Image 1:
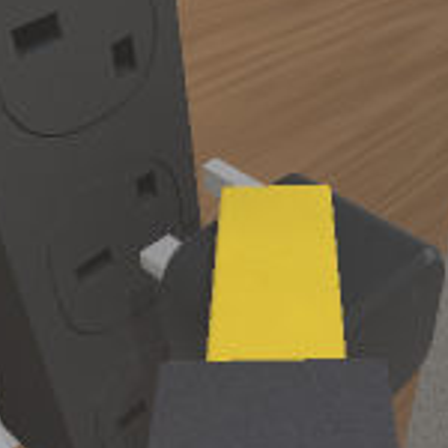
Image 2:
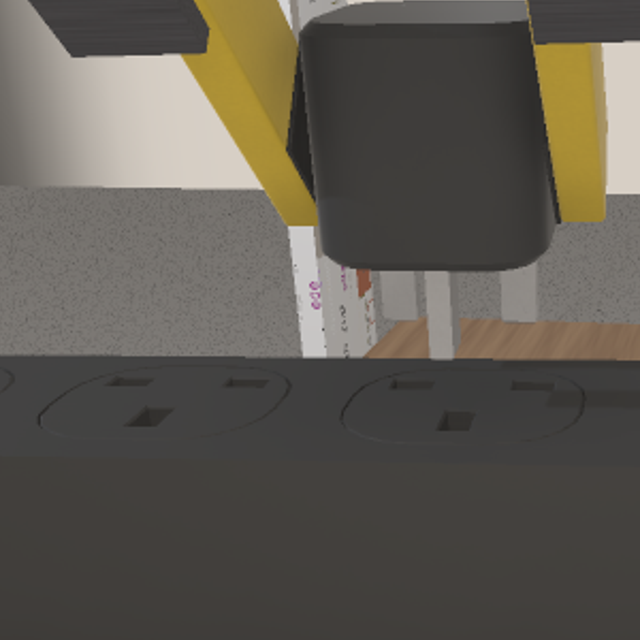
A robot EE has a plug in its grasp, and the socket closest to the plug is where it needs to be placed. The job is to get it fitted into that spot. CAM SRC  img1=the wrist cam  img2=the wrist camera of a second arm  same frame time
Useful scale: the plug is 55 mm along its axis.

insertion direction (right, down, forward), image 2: [0.02, 0.92, 0.40]
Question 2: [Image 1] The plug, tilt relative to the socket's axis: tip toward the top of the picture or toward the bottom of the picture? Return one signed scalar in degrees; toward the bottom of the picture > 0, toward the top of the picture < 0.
-2
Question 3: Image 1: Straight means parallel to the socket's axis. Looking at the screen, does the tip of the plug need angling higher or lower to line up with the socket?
Lower
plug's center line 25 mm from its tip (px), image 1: (261, 287)
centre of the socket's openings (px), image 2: (464, 403)
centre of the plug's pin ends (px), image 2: (453, 337)
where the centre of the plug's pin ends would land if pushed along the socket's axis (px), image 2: (455, 383)
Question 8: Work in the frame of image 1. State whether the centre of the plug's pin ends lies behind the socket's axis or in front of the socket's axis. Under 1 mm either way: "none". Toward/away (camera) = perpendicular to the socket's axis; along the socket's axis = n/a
behind
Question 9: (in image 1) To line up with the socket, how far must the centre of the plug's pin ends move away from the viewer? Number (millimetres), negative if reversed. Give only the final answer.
-3.1
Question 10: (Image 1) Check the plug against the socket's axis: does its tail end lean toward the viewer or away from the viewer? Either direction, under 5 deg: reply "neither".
neither
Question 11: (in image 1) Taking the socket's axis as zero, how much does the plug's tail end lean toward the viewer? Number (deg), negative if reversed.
1
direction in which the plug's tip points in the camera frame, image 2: [0.01, 0.90, 0.44]
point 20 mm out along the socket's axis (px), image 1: (184, 290)
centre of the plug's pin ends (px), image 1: (180, 232)
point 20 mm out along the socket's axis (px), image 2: (458, 291)
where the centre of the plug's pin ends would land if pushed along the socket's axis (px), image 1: (153, 216)
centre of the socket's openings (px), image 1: (122, 249)
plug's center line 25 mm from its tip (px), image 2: (445, 197)
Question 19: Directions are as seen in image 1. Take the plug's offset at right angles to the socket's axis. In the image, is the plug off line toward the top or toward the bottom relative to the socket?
Toward the top
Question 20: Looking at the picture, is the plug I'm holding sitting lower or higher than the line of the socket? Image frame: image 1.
higher
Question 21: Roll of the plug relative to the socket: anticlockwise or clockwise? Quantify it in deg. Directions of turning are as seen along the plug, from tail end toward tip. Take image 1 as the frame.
0 deg
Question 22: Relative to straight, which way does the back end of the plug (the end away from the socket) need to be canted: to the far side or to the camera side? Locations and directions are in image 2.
Far side
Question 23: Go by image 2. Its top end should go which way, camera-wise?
Away from the camera.
